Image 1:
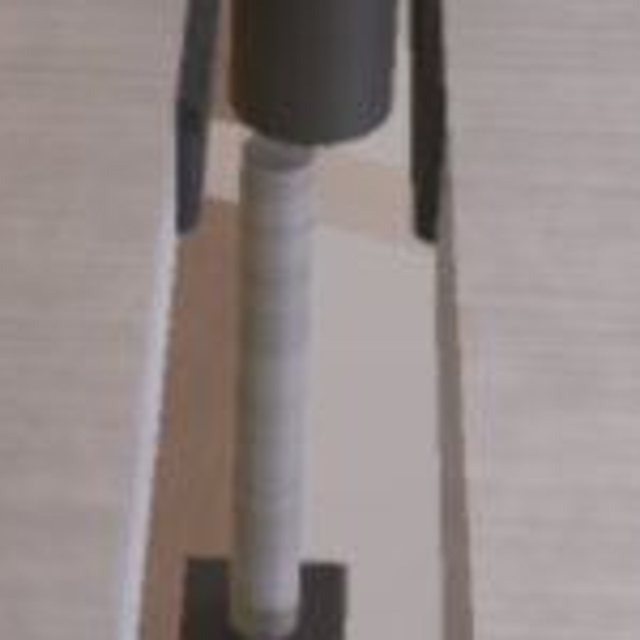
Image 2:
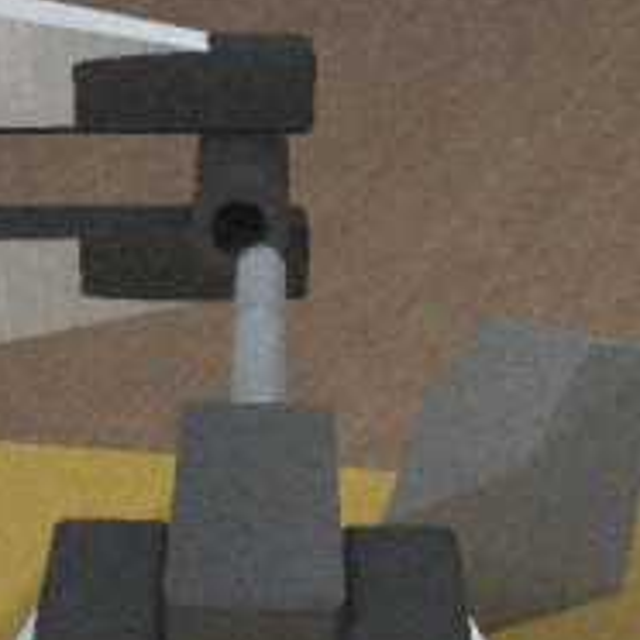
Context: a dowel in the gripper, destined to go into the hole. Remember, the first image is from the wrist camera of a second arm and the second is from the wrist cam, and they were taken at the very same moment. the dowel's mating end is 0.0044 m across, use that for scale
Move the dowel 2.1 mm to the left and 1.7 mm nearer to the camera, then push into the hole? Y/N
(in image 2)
Yes. It's already straight, so go ahead.
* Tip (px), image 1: (278, 150)
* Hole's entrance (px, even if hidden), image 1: (311, 98)
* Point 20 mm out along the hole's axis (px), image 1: (300, 372)
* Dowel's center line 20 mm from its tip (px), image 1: (270, 412)
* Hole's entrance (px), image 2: (239, 229)
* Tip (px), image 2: (261, 269)
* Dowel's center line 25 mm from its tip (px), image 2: (258, 390)
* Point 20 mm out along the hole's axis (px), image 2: (235, 317)
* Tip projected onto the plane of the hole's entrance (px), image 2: (261, 247)
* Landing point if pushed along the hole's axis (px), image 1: (280, 75)
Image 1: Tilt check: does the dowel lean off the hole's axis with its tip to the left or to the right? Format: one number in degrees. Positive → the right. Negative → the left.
0
